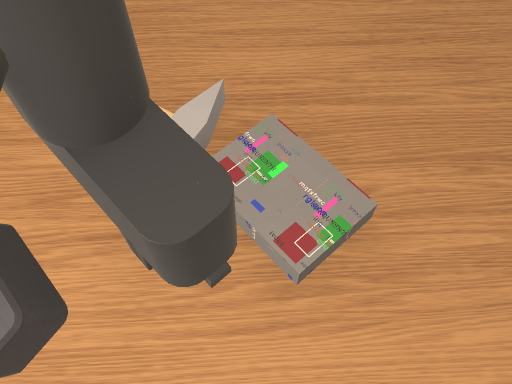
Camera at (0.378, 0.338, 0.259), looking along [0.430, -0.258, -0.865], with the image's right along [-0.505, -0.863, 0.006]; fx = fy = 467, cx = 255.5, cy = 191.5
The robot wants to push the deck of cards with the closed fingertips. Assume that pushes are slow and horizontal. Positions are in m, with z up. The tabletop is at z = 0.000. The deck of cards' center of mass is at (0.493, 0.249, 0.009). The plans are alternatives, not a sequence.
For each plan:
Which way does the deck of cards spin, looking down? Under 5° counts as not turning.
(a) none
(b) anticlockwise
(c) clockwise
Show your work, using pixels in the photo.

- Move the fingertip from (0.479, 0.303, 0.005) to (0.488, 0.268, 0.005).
Center of mass: (283, 193)
Path: (217, 256) to (261, 217)
Looking along the push, its line passes 0.001 m right of the center of mass.
That leaves almost no lever to turn it.
Answer: a

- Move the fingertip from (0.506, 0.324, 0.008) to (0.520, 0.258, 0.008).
Center of mass: (283, 193)
Path: (165, 232) to (250, 168)
Looking along the push, its line passes 0.028 m left of the center of mass.
Pushing on the left turns it clockwise.
Answer: c

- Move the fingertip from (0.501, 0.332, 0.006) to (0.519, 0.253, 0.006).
Center of mass: (283, 193)
Path: (155, 247) to (257, 168)
Looking along the push, its line passes 0.026 m left of the center of mass.
Pushing on the left turns it clockwise.
Answer: c

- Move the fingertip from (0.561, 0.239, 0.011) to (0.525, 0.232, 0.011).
Center of mass: (283, 193)
Path: (243, 111) to (280, 143)
Looking along the push, its line passes 0.024 m left of the center of mass.
Pushing on the left turns it clockwise.
Answer: c

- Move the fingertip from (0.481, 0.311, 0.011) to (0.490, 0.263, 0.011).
Center of mass: (283, 193)
Path: (203, 255) to (266, 205)
The line of the push goes through the center of mass.
That leaves almost no lever to turn it.
Answer: a

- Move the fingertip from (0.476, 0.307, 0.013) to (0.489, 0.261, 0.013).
Center of mass: (283, 193)
Path: (213, 257) to (270, 203)
The line of the push goes through the center of mass.
That leaves almost no lever to turn it.
Answer: a
